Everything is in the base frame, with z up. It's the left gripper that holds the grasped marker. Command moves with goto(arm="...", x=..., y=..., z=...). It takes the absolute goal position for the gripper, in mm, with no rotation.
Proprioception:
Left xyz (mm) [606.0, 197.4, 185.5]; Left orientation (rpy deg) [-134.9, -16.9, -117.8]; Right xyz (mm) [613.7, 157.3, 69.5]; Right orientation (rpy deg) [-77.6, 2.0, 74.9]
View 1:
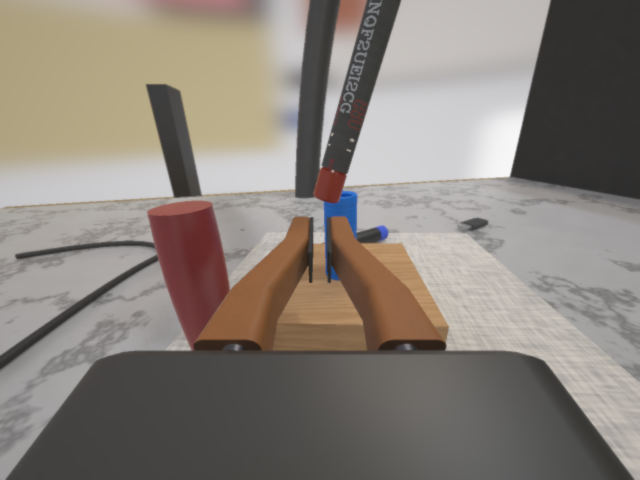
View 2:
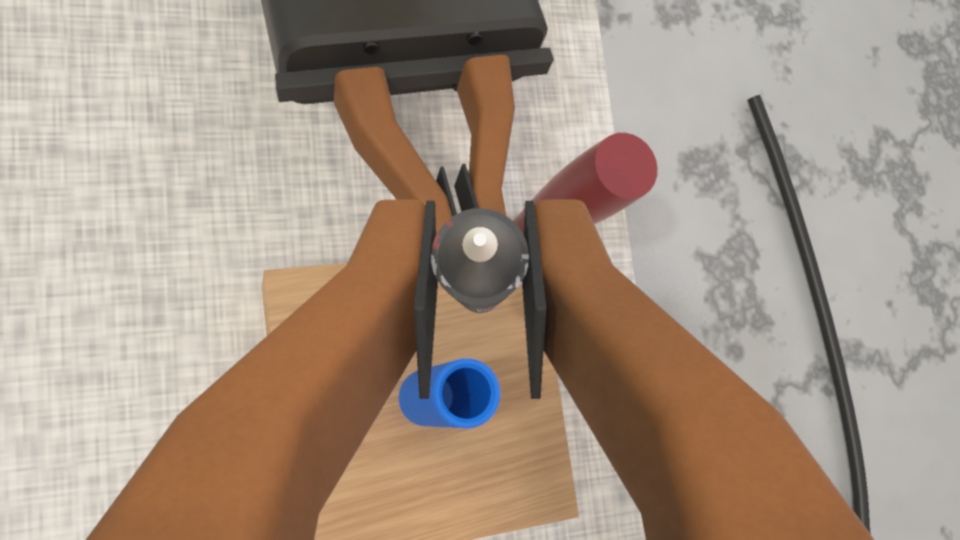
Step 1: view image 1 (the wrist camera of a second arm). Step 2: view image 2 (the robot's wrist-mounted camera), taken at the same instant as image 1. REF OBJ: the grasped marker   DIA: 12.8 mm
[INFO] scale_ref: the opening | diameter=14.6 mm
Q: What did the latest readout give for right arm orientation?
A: [-77.6, 2.0, 74.9]
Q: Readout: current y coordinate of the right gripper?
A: 157.3
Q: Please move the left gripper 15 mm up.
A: goto(arm="left", x=606.0, y=197.4, z=200.5)
